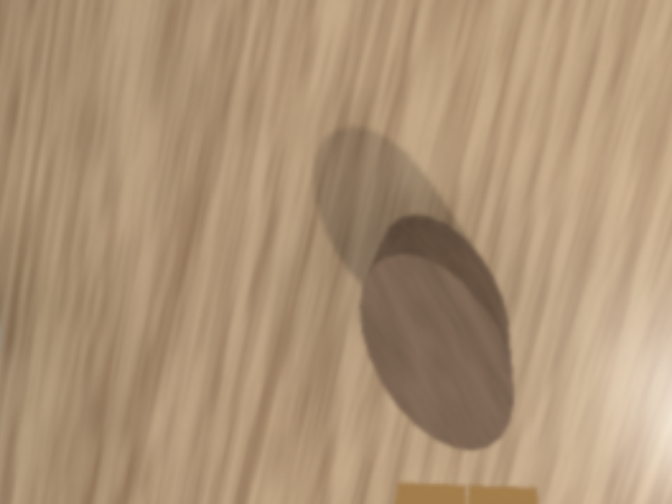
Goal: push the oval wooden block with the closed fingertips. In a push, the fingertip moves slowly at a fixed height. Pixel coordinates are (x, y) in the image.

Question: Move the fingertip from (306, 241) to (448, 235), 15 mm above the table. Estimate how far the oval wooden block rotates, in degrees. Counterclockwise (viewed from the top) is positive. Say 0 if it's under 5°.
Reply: -38
